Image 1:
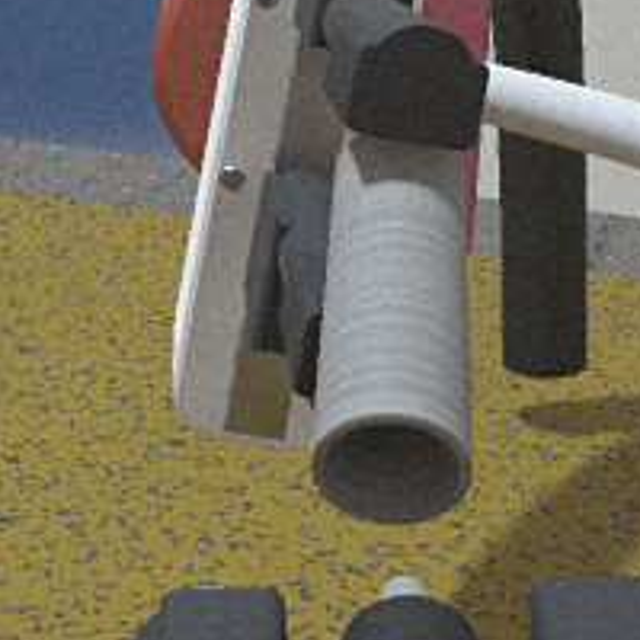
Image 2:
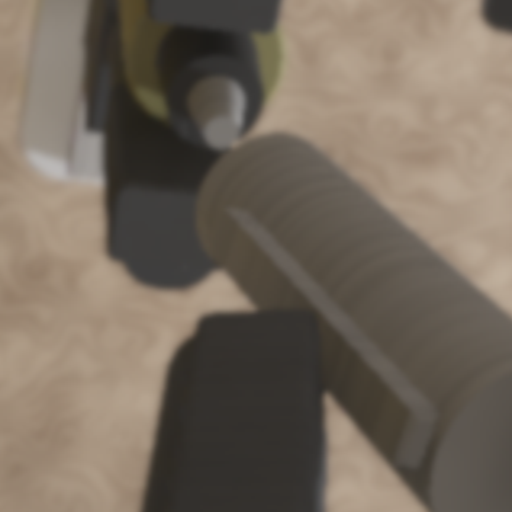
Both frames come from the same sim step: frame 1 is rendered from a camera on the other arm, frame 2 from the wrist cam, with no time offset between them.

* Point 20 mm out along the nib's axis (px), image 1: (392, 471)
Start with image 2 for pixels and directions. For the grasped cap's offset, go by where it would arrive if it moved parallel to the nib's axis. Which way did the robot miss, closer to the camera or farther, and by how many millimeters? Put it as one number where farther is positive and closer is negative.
+1.4 mm
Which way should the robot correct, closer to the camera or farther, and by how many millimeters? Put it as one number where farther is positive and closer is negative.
-1.4 mm
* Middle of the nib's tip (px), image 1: (403, 595)
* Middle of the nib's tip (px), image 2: (222, 132)
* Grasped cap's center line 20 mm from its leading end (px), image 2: (356, 294)
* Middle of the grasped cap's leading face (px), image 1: (390, 472)
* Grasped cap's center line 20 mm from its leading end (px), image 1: (395, 327)
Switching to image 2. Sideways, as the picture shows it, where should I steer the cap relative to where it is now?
Further left
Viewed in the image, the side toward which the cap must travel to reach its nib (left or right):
Left
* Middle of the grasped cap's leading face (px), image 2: (265, 201)
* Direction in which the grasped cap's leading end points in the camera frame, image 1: [-0.11, 0.56, -0.82]
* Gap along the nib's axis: 14.7 mm
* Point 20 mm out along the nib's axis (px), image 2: (241, 222)
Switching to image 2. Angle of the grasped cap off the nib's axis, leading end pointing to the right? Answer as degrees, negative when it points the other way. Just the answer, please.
-17
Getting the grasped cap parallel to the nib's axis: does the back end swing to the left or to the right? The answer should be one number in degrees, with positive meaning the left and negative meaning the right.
17
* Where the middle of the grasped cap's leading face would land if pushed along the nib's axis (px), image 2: (249, 137)
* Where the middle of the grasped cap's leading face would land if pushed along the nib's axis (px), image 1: (399, 564)
